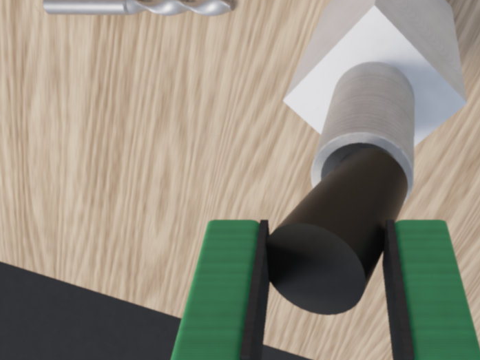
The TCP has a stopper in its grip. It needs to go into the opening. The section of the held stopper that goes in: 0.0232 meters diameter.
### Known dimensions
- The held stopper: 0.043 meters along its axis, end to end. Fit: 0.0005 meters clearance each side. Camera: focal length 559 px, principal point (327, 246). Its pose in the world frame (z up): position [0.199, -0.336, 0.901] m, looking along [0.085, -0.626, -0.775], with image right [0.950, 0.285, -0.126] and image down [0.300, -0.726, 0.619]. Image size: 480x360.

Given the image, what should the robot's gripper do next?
Swing the stopper's rear end 14.2 degrees to the right and 2.1 degrees away from the viewer, pivoting on its tip. Shift the stopper 2.9 mm to the left and 3.7 mm away from the viewer. Then guide it straight in.
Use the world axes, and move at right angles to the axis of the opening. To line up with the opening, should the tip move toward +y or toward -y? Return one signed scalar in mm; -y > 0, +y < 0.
4.2
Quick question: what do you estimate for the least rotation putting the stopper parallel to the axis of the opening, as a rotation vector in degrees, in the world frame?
[-1, 14, 0]
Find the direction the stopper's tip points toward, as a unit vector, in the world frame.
[0.25, 0.02, -0.97]
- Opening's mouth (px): (361, 179)
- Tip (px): (371, 182)
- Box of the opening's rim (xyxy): [320, 142, 403, 213]
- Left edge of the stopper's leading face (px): (336, 173)
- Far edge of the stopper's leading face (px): (366, 214)
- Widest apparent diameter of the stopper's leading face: 75 px
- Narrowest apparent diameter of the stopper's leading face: 63 px
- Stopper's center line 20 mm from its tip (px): (347, 219)
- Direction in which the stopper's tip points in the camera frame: [0.36, -0.54, 0.76]
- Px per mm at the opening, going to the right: 3.4
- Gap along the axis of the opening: 7.0 mm
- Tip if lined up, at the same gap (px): (359, 192)
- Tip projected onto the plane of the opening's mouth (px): (372, 170)
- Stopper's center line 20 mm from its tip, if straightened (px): (366, 225)
